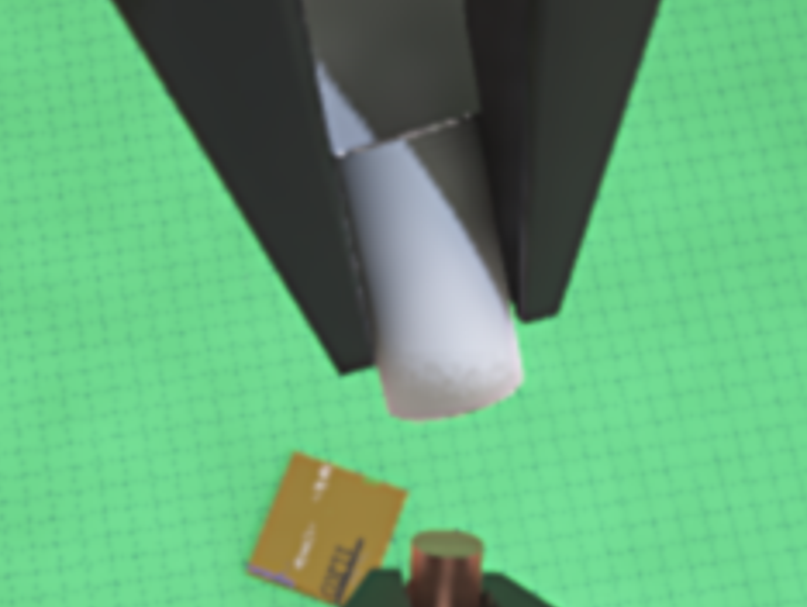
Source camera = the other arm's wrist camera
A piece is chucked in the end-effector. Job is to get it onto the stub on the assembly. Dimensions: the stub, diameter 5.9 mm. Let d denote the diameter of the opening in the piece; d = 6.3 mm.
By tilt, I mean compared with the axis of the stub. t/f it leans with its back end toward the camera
true
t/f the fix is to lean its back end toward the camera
false
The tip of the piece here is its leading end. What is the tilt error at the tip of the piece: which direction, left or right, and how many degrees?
Right, 16°
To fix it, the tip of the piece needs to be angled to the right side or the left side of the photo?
It needs to be angled to the left side.
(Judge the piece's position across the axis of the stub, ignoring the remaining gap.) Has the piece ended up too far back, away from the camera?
Yes
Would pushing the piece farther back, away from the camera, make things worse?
Yes
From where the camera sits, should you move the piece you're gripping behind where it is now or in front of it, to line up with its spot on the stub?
In front
